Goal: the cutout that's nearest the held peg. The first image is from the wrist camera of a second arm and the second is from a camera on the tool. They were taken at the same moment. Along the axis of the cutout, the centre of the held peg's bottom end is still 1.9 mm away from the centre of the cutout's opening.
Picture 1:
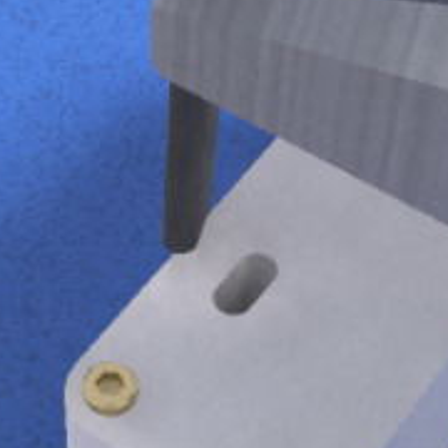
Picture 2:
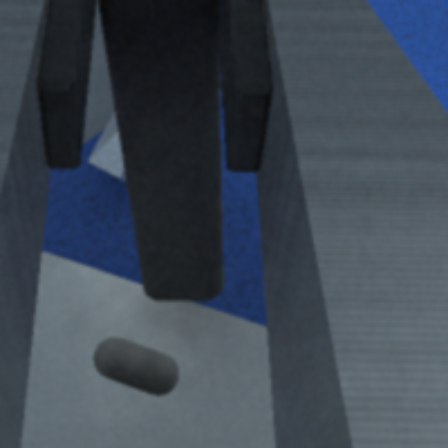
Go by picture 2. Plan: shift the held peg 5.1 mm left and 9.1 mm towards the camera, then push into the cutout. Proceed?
No. Tilt the held peg's upper end 4° right and 2° away from the camera, pivoting on its tip. Turn it 19° clockwise, as seen from its upper end. Then make that move, and slide it straight in.

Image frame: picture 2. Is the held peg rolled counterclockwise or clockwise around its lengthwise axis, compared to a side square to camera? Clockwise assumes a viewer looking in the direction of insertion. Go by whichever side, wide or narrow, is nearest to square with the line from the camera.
Clockwise
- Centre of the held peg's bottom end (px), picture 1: [186, 221]
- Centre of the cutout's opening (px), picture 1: [245, 283]
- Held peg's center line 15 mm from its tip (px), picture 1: [191, 152]
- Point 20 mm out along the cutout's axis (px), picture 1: [253, 180]
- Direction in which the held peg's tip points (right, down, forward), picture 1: [0.04, 0.61, 0.79]
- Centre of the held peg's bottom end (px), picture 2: [183, 284]
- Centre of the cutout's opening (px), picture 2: [136, 365]
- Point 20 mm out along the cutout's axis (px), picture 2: [135, 273]
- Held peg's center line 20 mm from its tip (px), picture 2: [174, 192]
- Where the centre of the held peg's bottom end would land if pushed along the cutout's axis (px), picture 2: [182, 292]
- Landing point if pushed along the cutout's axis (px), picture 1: [186, 230]

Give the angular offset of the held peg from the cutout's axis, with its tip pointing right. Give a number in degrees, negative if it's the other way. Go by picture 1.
-1
